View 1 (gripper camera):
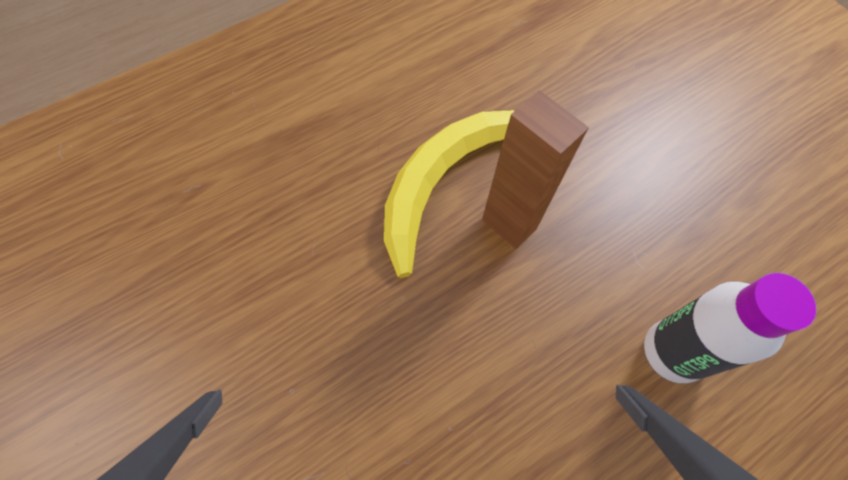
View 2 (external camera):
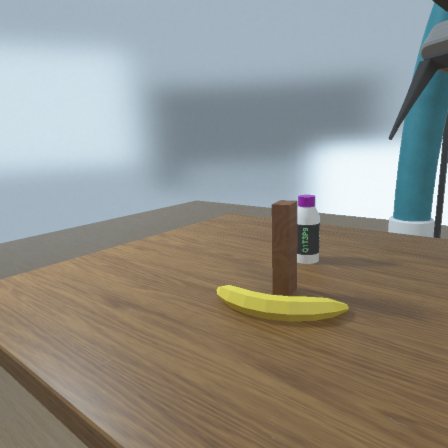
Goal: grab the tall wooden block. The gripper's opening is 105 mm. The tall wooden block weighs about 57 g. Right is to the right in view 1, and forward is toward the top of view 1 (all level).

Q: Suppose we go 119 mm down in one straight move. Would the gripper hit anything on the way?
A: No
